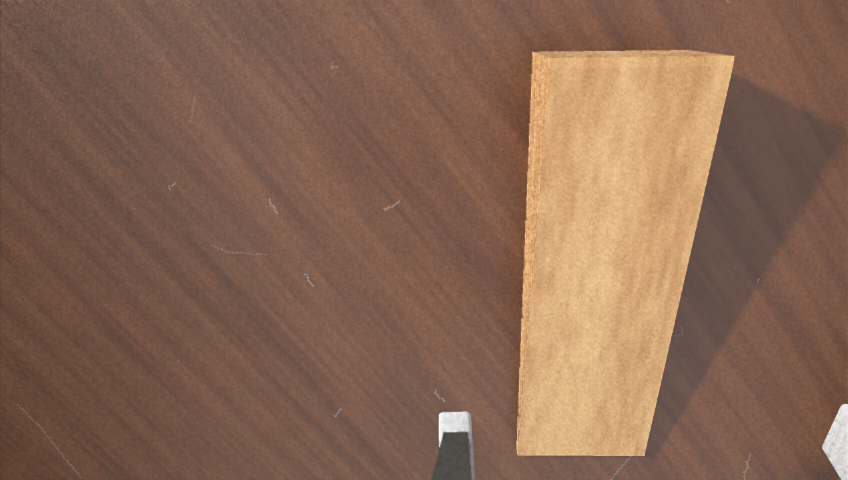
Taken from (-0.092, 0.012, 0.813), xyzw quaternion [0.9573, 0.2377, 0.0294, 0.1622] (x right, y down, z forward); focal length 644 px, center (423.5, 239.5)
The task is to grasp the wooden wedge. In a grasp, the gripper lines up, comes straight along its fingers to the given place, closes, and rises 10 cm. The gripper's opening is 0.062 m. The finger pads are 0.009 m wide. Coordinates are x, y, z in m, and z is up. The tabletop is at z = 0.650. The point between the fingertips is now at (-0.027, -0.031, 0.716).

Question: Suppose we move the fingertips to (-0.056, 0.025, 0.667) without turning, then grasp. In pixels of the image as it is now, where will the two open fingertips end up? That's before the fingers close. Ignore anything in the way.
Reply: (467, 50) and (758, 38)

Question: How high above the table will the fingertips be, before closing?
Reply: 0.017 m

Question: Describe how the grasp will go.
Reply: It's held firmly, and lifts cleanly.
